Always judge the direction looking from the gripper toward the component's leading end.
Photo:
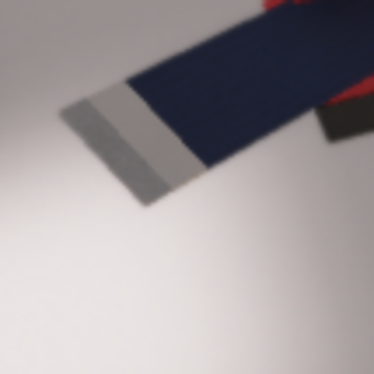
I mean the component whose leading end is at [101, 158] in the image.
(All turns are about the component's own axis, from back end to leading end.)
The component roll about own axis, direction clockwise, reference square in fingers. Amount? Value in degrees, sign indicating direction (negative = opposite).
29.6
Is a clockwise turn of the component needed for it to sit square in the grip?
No
